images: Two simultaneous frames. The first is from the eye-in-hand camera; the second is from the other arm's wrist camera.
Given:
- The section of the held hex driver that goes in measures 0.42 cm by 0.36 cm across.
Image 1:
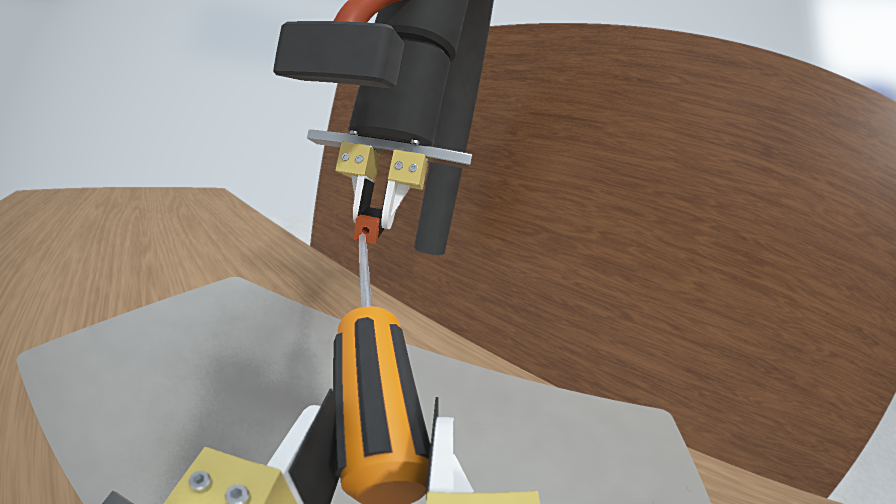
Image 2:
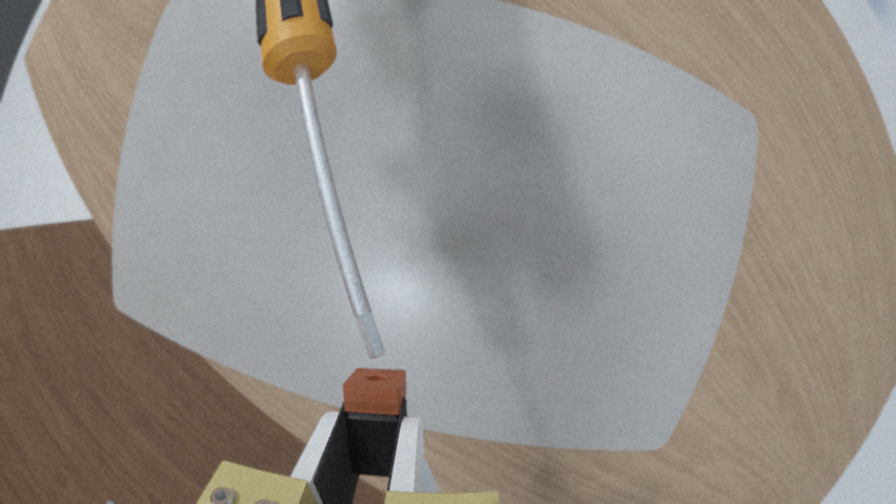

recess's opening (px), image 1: [365, 230]
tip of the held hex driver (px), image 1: [362, 237]
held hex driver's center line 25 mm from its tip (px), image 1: [363, 258]
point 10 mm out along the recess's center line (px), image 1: [360, 237]
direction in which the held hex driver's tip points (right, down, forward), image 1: [-0.25, -0.43, 0.87]
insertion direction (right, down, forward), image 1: [0.06, -0.38, 0.92]
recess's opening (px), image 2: [375, 377]
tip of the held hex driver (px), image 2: [377, 355]
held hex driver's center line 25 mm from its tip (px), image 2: [343, 249]
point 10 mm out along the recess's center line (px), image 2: [374, 334]
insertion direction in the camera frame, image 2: [0.00, 1.00, -0.03]
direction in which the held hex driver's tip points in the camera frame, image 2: [0.31, 0.95, -0.04]
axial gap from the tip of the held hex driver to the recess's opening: 4.6 mm
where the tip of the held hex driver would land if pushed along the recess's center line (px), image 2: [378, 374]
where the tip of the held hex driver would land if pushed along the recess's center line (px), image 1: [364, 234]

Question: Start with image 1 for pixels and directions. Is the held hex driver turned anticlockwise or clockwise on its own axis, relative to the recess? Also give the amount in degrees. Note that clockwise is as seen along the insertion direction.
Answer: Unclear from this view: somewhere between 13 degrees clockwise and 19 degrees anticlockwise. A closer look or another angle would help.

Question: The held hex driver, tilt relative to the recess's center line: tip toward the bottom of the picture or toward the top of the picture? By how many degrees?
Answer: 4 degrees up

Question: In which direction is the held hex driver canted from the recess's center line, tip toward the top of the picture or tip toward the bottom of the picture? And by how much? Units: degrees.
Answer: 4 degrees up

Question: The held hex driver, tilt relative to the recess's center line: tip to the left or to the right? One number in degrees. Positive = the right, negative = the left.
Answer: -17

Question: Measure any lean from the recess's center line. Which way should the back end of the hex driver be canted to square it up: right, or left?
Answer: It should be canted left.

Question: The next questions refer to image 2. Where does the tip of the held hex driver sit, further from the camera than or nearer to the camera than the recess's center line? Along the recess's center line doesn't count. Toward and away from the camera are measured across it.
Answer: further
